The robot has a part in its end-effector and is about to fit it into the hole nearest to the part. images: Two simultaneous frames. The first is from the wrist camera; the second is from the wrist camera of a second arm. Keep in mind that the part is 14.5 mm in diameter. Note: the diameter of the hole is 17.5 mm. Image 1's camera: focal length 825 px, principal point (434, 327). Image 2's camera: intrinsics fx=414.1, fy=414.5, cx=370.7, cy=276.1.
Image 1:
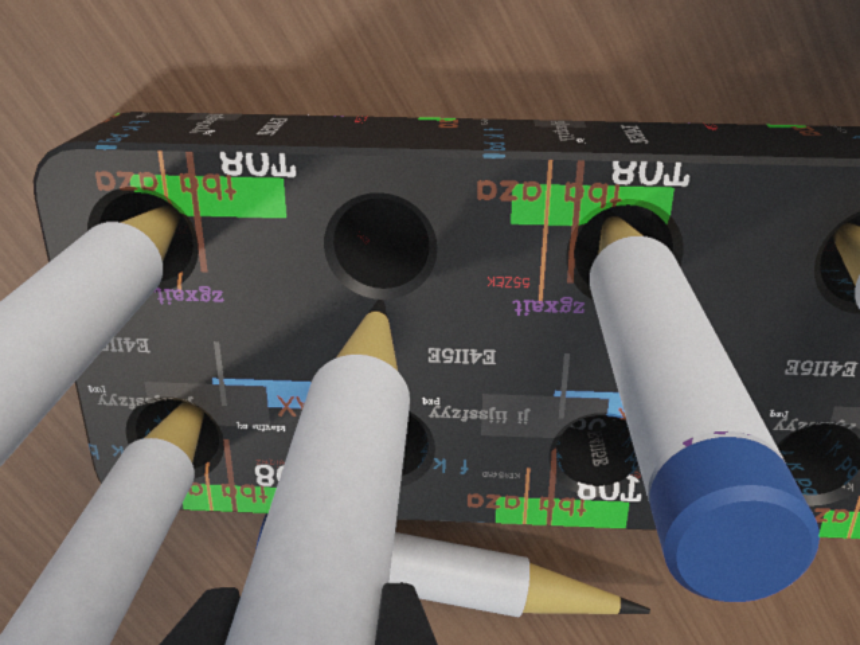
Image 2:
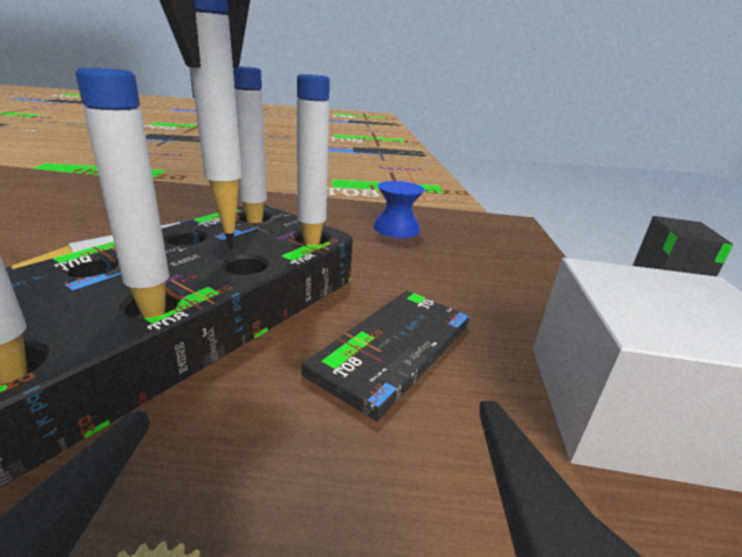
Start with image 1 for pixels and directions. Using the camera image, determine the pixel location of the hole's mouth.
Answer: (380, 247)
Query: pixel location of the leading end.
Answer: (380, 303)
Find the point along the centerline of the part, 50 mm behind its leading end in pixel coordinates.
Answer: (343, 471)
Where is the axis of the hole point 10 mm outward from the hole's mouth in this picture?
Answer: (373, 269)
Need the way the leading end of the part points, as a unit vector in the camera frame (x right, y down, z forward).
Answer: [0.03, -0.45, 0.89]
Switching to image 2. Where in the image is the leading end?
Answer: (231, 248)
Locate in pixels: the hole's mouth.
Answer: (245, 264)
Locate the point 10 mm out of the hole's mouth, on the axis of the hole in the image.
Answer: (244, 243)
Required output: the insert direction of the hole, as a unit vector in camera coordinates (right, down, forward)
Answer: [-0.08, 0.88, 0.47]
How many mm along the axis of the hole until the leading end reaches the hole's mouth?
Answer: 5.1 mm
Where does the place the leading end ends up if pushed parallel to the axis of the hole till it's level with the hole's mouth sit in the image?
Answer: (232, 258)
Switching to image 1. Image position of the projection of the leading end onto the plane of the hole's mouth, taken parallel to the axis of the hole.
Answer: (383, 291)
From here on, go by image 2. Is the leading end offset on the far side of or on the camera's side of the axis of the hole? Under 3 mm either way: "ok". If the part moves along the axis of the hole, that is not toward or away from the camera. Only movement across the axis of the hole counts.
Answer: far side
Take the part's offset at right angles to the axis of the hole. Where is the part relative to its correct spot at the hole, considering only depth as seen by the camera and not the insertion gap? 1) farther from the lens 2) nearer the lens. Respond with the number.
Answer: 1
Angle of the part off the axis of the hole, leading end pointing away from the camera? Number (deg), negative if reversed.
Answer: 1
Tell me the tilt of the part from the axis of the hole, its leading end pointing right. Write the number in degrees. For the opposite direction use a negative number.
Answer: 1
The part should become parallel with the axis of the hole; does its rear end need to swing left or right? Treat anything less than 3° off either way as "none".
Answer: none
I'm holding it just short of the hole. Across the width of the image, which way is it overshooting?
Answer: To the left.
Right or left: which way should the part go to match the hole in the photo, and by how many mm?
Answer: Right, 5.6 mm
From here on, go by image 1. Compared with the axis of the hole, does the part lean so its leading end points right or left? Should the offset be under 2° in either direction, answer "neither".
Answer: neither
